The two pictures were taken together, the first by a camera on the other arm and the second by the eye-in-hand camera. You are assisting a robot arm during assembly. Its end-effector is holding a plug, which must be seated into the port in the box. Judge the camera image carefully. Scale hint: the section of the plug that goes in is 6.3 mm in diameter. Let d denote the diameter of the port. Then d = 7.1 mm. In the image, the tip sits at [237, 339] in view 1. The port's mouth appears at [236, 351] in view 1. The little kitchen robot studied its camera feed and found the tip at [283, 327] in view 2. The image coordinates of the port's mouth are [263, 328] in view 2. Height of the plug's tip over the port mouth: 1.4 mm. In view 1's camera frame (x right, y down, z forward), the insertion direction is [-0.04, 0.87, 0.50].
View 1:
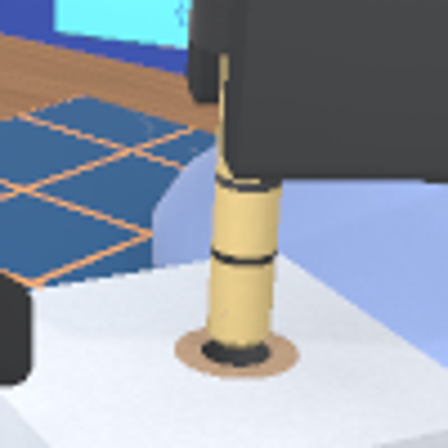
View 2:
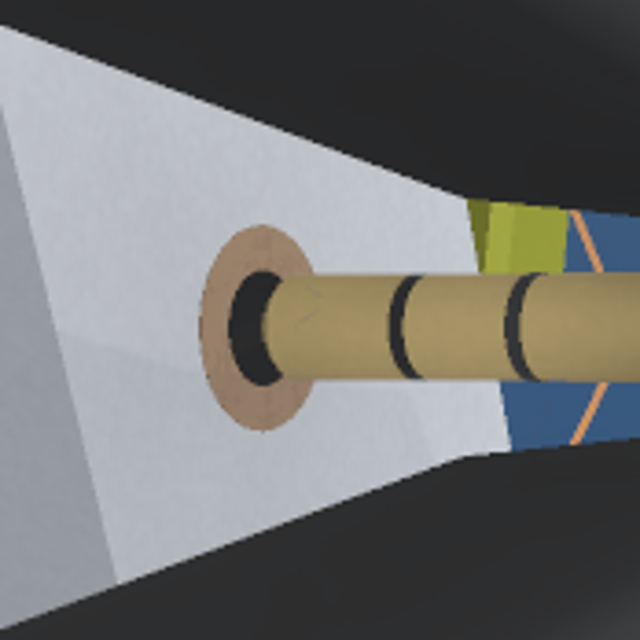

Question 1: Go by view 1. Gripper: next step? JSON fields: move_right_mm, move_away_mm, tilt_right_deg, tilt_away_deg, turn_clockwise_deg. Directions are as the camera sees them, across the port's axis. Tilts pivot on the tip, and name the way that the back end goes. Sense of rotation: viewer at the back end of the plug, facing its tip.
{"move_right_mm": 0.0, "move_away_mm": 0.0, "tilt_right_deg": 0, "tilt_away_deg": 0, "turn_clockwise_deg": 0}
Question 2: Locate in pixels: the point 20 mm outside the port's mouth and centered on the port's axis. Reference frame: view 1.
[249, 159]
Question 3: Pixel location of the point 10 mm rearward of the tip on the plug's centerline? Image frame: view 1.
[244, 245]
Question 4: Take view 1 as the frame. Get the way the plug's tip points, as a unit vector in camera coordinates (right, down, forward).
[-0.04, 0.87, 0.50]
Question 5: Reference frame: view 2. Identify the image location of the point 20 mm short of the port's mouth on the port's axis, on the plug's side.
[564, 328]
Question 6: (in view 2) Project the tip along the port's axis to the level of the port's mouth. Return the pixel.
[263, 327]
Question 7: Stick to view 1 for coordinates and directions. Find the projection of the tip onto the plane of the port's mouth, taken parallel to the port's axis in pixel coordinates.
[236, 351]
